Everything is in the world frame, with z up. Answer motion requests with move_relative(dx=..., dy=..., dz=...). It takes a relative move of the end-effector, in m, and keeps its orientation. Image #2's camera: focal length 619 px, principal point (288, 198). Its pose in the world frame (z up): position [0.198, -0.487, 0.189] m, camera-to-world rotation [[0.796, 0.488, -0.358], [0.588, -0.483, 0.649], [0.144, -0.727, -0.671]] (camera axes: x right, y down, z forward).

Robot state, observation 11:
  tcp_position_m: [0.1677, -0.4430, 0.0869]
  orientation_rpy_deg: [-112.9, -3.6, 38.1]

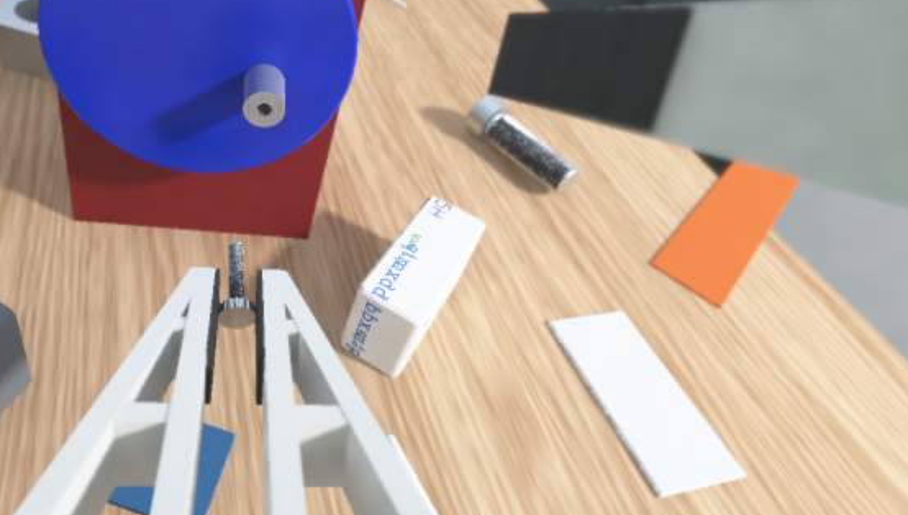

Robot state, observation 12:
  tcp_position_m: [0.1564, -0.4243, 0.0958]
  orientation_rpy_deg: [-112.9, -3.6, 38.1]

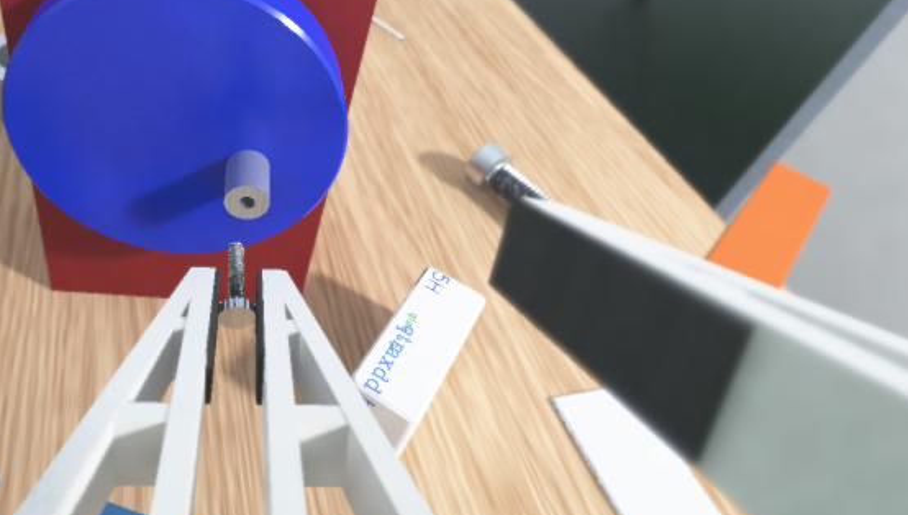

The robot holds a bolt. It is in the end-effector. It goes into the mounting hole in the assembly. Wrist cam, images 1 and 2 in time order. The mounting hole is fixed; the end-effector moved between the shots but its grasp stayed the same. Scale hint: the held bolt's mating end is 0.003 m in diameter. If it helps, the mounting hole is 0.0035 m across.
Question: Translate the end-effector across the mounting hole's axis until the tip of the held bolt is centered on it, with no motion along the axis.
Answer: move_relative(dx=0.0014, dy=0.0011, dz=0.0028)
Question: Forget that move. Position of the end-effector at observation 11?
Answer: [0.1677, -0.4430, 0.0869]
